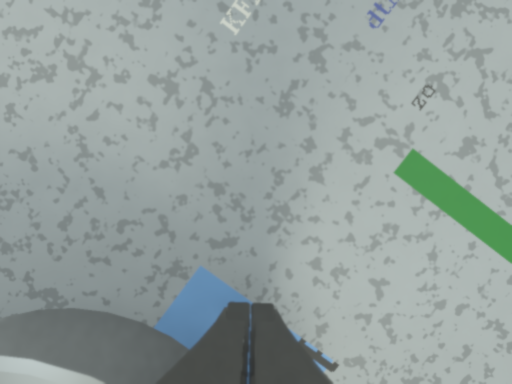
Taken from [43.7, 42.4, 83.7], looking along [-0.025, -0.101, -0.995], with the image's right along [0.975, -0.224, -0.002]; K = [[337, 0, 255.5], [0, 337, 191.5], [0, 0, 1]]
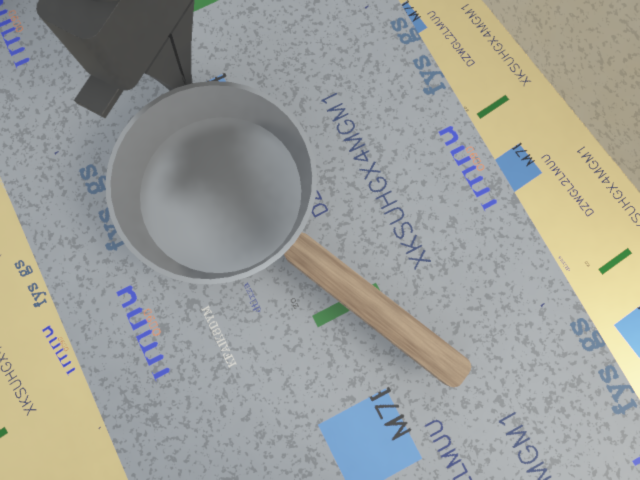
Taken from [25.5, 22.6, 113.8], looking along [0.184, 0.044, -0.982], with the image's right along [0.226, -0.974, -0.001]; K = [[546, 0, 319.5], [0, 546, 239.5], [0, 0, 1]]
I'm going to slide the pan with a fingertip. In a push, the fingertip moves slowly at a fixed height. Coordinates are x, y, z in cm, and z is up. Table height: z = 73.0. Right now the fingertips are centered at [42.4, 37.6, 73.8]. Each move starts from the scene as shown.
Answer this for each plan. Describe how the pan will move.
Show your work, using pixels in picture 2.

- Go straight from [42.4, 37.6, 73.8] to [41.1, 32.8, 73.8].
Center of mass: [230, 199]
Path: [182, 88] to [238, 117]
Looking along the push, its line passes 6.1 cm left of the center of mass.
Pushing on the left turns it clockwise.
Answer: It slides, and turns clockwise by about 20° (seen from above).

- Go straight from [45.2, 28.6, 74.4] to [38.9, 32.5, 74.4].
Center of mass: [230, 199]
Path: [302, 77] to [233, 141]
Looking along the push, its line passes 3.2 cm right of the center of mass.
Pushing on the right turns it counterclockwise.
Answer: It slides, and turns counterclockwise by about 15° (seen from above).

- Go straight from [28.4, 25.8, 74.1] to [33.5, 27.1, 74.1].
Center of mass: [230, 199]
Path: [287, 295] to [285, 224]
Looking along the push, its line passes 4.1 cm right of the center of mass.
Pushing on the right turns it counterclockwise.
Answer: It slides, and turns counterclockwise by about 25° (seen from above).

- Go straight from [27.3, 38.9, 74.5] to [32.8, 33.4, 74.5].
Center of mass: [230, 199]
Path: [107, 269] to [200, 214]
Looking along the push, its line passes 0.1 cm left of the center of mass.
That leaves almost no lever to turn it.
Answer: It slides along with almost no turn.

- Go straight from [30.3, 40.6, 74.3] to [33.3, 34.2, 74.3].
Center of mass: [230, 199]
Path: [98, 225] to [191, 206]
Looking along the push, its line passes 0.1 cm left of the center of mass.
That leaves almost no lever to turn it.
Answer: It slides along with almost no turn.

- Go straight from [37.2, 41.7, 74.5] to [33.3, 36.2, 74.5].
Center of mass: [230, 199]
Path: [110, 135] to [166, 199]
Looking along the push, its line passes 3.6 cm right of the center of mass.
Pushing on the right turns it counterclockwise.
Answer: It slides, and turns counterclockwise by about 10° (seen from above).
